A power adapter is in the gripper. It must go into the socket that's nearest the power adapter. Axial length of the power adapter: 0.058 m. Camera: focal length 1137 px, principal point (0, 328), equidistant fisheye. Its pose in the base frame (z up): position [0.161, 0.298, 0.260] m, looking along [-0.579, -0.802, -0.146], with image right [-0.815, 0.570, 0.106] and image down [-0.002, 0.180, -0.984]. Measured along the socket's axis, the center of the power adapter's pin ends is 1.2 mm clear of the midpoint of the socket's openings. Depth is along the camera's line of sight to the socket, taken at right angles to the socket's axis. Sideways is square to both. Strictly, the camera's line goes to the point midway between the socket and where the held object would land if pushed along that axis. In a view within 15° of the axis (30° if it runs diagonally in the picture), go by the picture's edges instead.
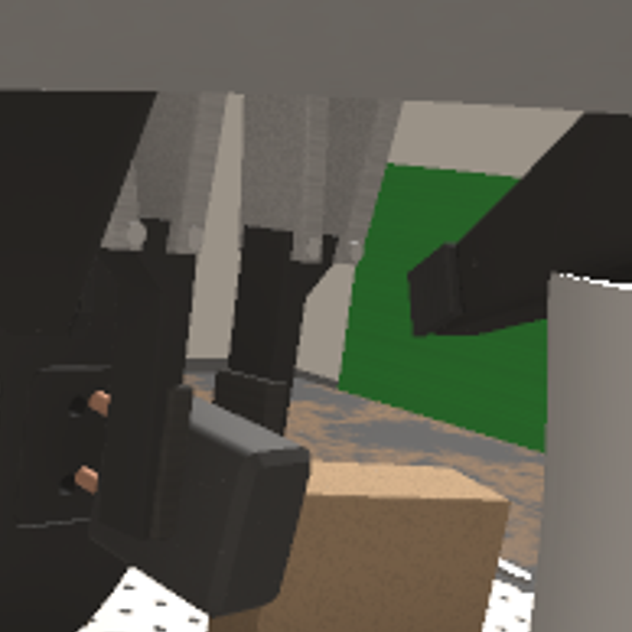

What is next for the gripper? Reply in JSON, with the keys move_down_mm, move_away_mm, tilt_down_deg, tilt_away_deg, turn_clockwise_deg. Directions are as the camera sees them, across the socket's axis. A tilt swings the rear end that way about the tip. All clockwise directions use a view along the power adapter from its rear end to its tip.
{"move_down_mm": 3.2, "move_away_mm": -2.4, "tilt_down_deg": -5, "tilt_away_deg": -2, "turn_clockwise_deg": 0}
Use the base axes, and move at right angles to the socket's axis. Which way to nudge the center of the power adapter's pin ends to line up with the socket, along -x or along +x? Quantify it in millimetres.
+x, 3.4 mm
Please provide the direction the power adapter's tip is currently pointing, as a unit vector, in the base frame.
[0.00, -1.00, 0.10]
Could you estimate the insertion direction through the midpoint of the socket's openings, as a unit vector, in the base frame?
[0.00, -1.00, 0.00]
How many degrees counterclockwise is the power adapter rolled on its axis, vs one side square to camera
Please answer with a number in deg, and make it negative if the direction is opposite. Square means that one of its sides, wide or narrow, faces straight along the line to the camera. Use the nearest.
25
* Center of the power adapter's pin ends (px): (88, 438)
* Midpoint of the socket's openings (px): (72, 446)
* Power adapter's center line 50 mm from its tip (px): (238, 521)
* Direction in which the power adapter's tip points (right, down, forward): [-0.56, -0.27, 0.78]
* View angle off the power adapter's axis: 45°
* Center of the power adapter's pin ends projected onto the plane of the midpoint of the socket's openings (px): (84, 436)
